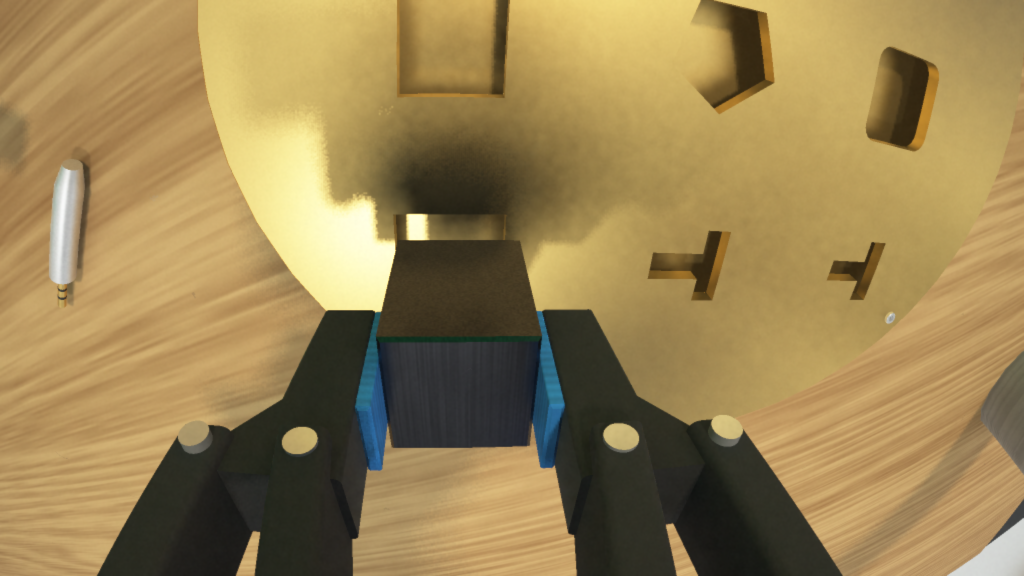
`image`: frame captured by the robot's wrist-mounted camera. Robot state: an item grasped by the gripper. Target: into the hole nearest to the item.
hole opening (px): (449, 264)
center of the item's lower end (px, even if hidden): (458, 290)
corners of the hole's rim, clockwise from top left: (393, 214), (506, 214), (501, 309), (399, 309)
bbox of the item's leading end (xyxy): [401, 241, 516, 335]
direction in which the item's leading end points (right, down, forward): [-0.09, -0.54, 0.84]
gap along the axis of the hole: 13 mm
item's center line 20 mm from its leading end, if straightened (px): (459, 348)
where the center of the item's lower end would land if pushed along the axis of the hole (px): (458, 262)
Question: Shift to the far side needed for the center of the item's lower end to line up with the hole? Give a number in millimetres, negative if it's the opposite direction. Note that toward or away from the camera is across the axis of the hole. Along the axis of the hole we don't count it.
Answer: 0
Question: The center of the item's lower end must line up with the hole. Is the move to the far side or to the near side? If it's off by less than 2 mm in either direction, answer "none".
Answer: none
